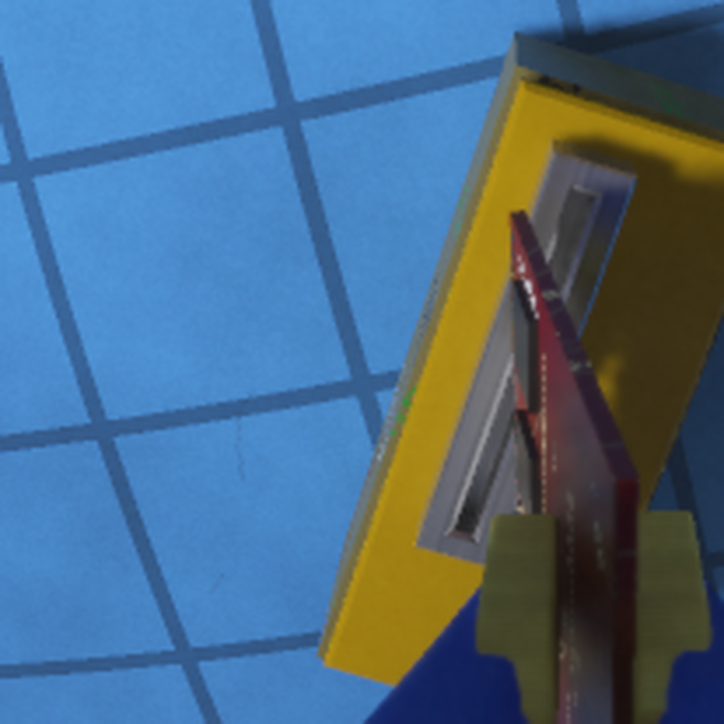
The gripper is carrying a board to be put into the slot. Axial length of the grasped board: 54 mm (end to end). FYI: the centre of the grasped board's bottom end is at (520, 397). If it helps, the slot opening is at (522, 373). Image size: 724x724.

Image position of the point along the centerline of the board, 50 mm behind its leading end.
(613, 694)

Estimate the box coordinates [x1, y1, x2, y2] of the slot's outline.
[453, 190, 596, 538]

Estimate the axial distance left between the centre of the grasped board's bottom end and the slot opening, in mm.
7 mm

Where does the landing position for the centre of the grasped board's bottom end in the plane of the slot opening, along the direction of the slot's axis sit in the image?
(520, 374)

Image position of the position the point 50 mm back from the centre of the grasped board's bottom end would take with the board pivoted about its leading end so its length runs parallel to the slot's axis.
(527, 654)

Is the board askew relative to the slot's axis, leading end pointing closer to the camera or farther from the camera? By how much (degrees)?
Closer, 5 degrees

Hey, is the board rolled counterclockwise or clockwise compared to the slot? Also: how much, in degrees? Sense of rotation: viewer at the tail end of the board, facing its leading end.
Counterclockwise, 19 degrees

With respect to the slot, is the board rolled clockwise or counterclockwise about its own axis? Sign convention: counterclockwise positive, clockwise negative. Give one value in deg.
19

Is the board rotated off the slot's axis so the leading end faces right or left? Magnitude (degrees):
Left, 7 degrees

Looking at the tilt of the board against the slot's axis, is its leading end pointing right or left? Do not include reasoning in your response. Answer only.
Left
